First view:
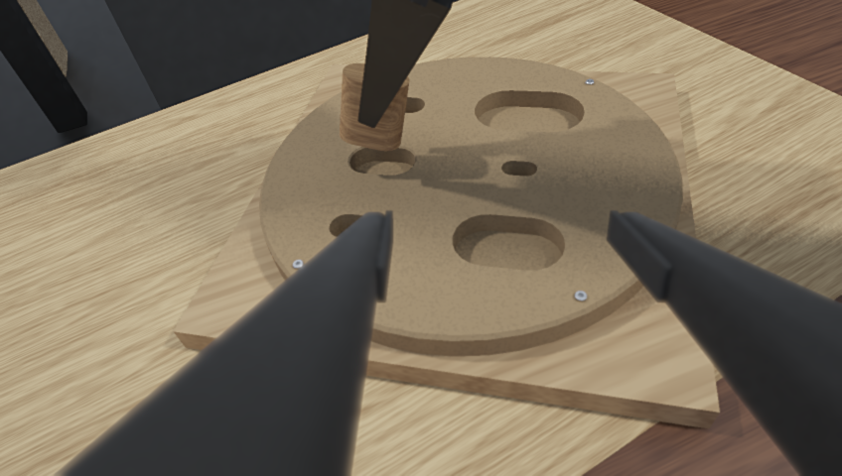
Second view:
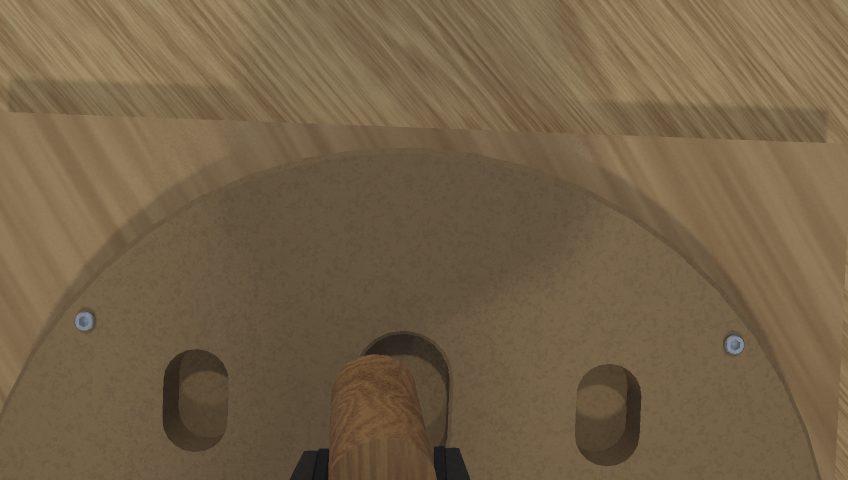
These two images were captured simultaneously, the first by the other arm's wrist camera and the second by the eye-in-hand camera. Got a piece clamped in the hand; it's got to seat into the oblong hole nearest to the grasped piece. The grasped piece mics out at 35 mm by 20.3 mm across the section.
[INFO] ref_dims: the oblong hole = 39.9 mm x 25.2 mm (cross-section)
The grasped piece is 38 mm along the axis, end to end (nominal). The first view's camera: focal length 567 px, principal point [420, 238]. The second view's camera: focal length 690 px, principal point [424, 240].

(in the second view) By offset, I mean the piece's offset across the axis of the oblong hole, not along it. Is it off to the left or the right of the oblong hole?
left
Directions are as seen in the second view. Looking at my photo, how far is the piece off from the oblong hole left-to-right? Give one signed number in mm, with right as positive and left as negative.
-6.1 mm
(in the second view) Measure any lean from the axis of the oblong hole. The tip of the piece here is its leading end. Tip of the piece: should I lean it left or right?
Right.
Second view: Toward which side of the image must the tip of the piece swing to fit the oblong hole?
Right
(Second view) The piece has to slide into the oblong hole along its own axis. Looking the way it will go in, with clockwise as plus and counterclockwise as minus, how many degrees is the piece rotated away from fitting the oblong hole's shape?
-3.2°
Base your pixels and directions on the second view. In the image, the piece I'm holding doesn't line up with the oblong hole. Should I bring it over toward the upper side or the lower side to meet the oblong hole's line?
lower
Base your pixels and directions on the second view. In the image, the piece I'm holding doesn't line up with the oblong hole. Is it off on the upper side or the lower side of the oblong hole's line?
upper
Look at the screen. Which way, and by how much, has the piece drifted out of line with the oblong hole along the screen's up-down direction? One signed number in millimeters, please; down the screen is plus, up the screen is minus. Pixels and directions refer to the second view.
-2.1 mm
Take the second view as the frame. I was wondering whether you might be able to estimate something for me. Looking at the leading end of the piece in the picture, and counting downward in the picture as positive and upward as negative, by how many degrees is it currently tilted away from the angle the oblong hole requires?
-12.7°
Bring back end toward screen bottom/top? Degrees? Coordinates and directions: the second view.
Toward screen top, 12.7°
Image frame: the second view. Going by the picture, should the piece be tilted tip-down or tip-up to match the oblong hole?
tip-down
